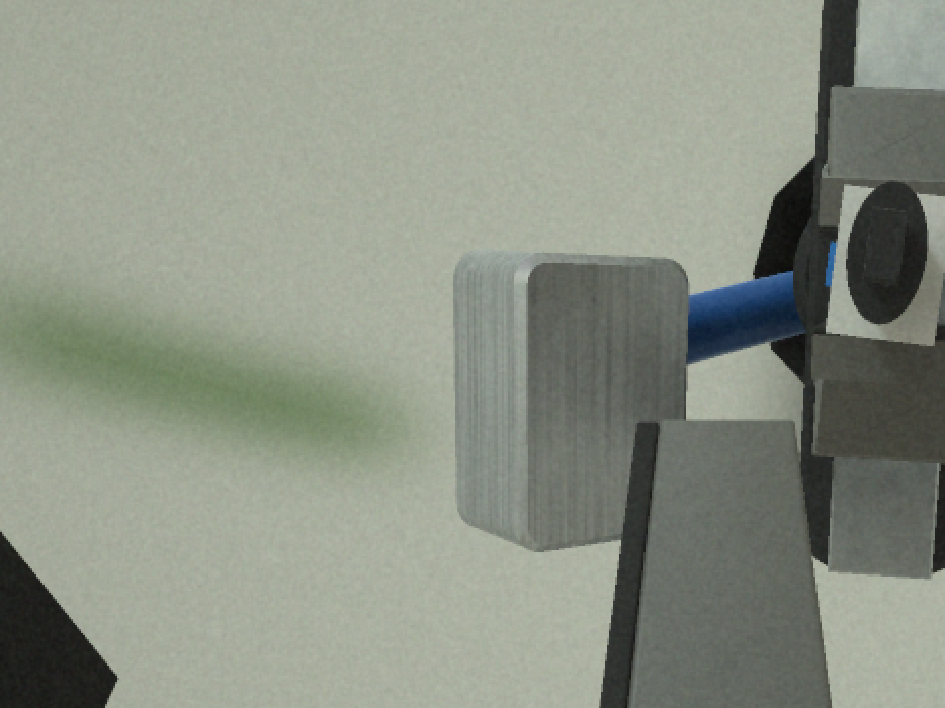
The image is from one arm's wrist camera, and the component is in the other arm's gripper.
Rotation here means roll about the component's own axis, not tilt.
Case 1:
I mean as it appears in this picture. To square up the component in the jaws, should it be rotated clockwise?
No
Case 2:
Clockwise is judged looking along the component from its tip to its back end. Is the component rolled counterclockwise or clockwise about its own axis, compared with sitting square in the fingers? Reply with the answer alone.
Clockwise
